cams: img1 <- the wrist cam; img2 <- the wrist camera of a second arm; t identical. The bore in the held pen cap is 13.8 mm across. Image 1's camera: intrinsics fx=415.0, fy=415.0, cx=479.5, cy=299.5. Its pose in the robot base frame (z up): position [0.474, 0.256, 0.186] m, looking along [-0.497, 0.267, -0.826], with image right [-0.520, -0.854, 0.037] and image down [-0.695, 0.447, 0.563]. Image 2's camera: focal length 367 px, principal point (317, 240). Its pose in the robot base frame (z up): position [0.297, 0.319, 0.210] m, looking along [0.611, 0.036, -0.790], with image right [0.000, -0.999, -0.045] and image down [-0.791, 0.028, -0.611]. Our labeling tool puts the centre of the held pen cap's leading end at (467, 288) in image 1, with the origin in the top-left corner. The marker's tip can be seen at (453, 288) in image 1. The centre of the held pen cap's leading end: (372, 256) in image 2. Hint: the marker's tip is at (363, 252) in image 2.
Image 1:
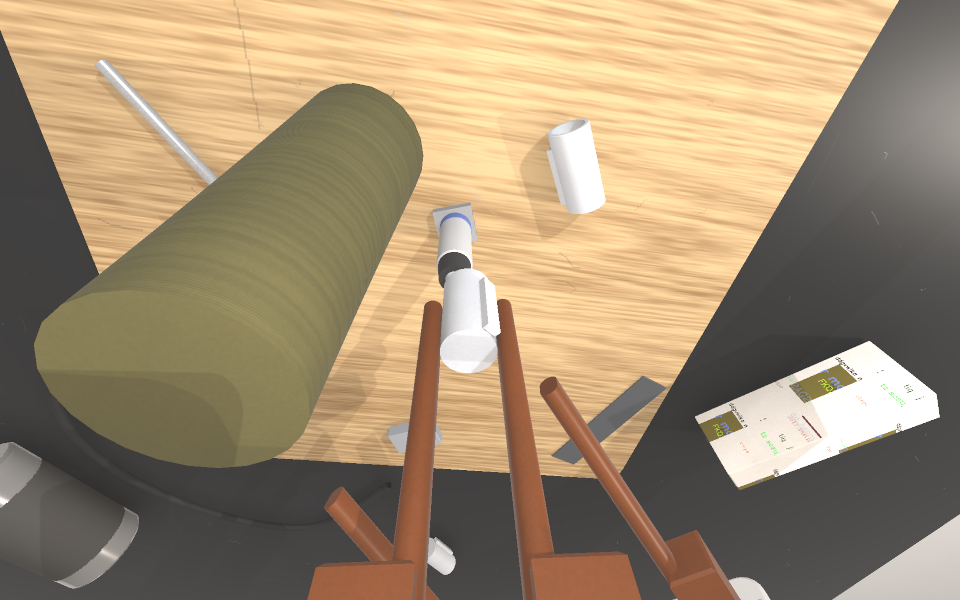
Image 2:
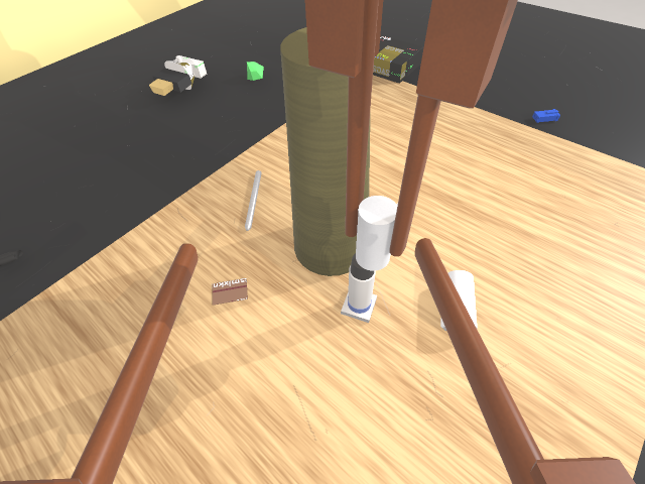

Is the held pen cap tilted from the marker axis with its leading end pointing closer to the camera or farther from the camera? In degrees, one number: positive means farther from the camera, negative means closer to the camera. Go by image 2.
0
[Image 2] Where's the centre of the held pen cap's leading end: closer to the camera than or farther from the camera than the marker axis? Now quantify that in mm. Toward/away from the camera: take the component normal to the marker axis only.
closer, 2.0 mm
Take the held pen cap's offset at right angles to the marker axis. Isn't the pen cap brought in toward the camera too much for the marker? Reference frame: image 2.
Yes
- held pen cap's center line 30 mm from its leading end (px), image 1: (468, 341)
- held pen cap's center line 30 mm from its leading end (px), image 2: (377, 217)
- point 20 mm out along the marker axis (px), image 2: (366, 227)
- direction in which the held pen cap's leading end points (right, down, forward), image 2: [0.04, 0.61, 0.79]
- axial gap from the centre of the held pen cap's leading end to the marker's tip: 0.1 mm
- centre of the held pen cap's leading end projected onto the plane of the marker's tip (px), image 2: (372, 257)
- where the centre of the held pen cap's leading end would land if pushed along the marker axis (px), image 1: (467, 288)
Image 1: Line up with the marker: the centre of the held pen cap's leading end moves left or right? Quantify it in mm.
left, 4.9 mm
